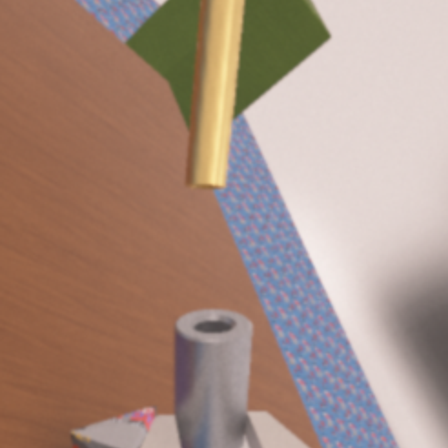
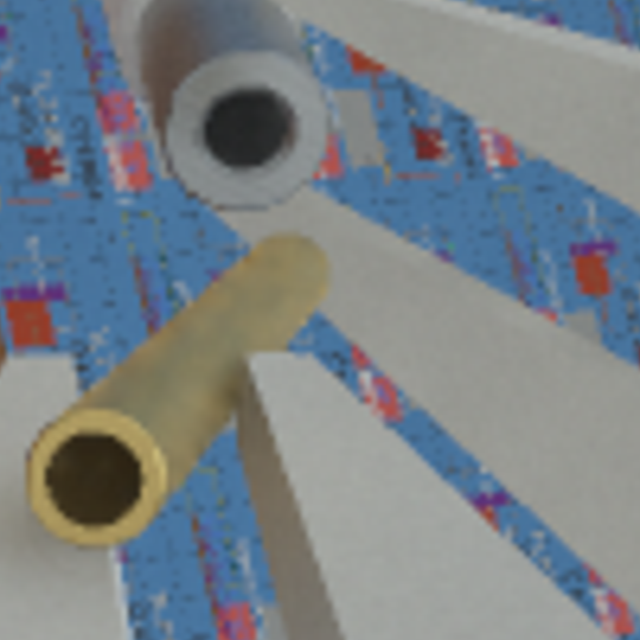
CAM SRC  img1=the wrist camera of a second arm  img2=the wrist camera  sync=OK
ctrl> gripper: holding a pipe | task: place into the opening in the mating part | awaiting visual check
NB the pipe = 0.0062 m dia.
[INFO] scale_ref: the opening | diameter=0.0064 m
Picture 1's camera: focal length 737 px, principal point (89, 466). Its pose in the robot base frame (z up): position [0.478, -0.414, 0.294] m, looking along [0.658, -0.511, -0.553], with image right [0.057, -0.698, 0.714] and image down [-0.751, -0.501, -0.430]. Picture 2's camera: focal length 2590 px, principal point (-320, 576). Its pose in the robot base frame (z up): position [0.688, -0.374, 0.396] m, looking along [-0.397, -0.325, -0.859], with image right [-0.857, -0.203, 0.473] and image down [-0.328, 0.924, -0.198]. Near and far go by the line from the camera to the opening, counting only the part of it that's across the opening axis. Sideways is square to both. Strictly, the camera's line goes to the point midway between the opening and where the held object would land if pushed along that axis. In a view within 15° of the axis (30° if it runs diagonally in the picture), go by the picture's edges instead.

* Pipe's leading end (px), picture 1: (204, 186)
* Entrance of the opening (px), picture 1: (212, 323)
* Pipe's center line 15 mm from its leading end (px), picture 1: (215, 78)
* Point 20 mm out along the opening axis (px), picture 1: (217, 204)
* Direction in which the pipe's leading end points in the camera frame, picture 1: [-0.06, 0.97, 0.24]
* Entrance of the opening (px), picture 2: (246, 133)
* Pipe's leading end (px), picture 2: (286, 276)
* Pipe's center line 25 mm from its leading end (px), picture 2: (243, 321)
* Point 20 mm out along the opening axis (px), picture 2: (282, 227)
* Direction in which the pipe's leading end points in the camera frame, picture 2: [0.32, -0.22, 0.92]
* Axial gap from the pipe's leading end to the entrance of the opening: 23.1 mm
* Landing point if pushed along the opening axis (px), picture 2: (245, 163)
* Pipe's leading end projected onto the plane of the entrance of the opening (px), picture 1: (201, 327)

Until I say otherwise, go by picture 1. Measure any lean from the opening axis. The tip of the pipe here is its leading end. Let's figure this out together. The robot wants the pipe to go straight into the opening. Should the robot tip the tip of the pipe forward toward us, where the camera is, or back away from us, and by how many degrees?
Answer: Back away from us, 21.3 degrees.

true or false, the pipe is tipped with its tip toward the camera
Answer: true

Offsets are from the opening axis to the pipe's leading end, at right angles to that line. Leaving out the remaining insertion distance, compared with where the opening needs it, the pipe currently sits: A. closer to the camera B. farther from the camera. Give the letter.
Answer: A

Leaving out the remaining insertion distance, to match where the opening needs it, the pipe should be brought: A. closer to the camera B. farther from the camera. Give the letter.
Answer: B
